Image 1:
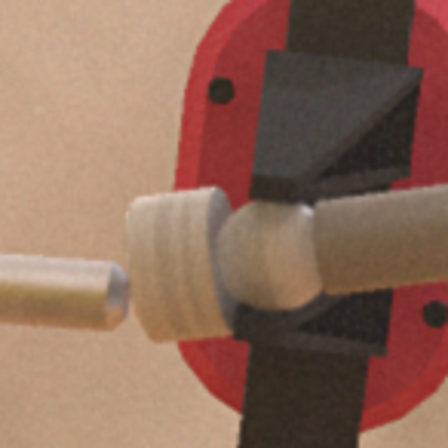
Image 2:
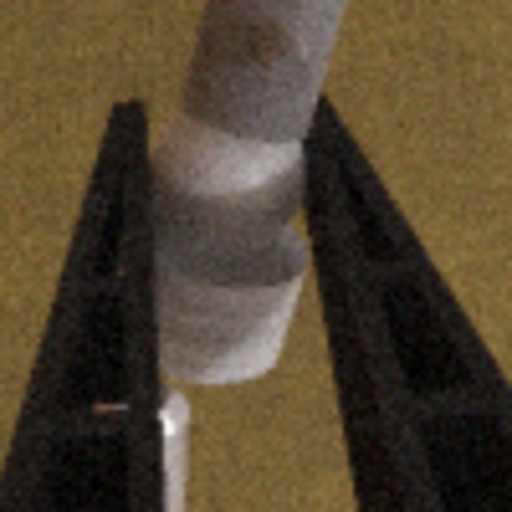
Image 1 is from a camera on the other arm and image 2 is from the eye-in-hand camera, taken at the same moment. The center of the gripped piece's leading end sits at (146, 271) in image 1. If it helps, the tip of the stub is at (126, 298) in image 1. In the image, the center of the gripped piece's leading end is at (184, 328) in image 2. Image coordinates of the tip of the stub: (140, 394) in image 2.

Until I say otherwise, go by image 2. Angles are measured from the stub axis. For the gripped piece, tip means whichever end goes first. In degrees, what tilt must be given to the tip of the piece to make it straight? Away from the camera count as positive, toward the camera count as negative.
+5.7°
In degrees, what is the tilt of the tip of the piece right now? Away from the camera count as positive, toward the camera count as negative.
-5.7°
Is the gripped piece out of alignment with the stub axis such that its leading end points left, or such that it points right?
left
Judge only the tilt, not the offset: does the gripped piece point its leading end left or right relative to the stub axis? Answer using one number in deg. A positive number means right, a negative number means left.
-11.4
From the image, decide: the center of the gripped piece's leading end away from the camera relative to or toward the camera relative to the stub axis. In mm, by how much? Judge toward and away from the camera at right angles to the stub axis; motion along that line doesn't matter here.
away, 5.5 mm
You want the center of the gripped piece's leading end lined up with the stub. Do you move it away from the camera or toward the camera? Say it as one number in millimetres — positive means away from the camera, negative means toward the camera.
-5.5
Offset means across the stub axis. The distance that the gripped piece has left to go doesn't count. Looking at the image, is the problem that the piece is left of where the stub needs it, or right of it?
It's right of it.
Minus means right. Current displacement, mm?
-3.6 mm
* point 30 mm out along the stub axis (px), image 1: (377, 317)
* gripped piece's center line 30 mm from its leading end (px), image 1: (400, 238)
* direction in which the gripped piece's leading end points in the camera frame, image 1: [-0.97, 0.11, 0.19]
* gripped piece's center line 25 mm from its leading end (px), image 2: (256, 67)
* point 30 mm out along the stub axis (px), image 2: (146, 82)
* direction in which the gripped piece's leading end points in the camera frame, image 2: [-0.23, 0.89, 0.39]
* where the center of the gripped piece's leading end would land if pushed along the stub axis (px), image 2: (183, 355)
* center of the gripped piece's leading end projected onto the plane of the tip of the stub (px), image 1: (119, 269)
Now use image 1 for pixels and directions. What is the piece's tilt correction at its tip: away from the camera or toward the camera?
The tip needs 6.2° toward the camera.
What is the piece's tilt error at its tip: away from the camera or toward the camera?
The tip is off by 6.2° away from the camera.
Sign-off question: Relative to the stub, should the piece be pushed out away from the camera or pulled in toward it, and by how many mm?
Out away from the camera, 5.6 mm
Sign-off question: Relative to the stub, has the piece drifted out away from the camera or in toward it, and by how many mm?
In toward the camera, 5.6 mm
